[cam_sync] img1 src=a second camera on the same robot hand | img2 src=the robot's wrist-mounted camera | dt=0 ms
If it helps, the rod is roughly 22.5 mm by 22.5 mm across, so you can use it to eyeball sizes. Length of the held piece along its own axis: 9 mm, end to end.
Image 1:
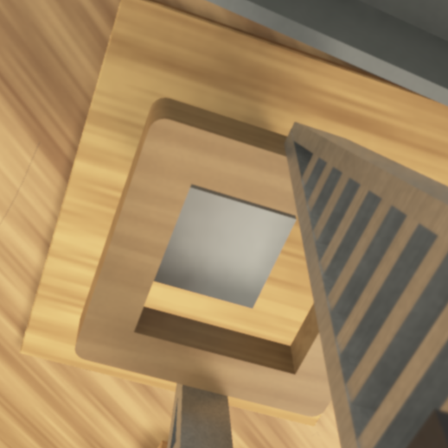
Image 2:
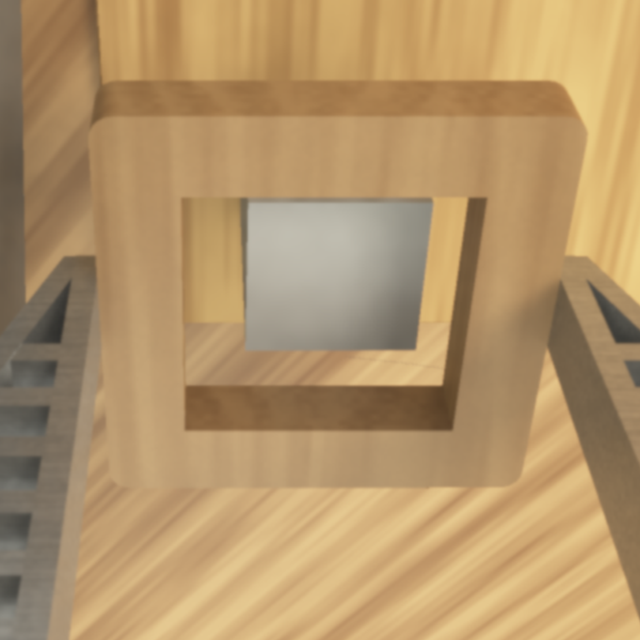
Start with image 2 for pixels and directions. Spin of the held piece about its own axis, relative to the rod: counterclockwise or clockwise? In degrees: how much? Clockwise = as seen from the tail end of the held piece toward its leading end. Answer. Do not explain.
0°

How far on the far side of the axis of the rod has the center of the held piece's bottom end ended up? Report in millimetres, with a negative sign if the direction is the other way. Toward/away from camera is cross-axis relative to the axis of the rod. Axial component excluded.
-4.1

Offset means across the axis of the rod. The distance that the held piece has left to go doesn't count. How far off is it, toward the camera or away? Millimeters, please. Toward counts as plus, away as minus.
+4.1 mm

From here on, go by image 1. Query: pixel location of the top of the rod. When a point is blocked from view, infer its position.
(220, 250)

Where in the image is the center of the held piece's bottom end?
(244, 260)

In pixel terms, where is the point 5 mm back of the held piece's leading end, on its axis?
(246, 275)

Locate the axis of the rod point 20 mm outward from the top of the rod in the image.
(225, 311)

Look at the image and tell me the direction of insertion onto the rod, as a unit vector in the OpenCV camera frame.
[0.00, -0.59, 0.81]

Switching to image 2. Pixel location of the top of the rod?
(335, 279)

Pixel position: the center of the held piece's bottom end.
(320, 278)

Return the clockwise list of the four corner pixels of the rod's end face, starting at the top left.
(248, 202), (433, 202), (416, 350), (245, 350)

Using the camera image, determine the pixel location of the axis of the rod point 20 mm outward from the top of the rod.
(349, 377)

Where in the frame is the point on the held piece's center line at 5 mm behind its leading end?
(323, 302)

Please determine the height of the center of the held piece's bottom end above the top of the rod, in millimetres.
5.3

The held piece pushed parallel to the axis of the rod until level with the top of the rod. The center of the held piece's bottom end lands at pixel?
(317, 255)

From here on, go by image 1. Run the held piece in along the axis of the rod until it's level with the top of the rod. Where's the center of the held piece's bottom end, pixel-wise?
(242, 245)

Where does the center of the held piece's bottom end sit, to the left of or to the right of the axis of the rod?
Right

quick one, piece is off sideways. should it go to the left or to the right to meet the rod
to the left
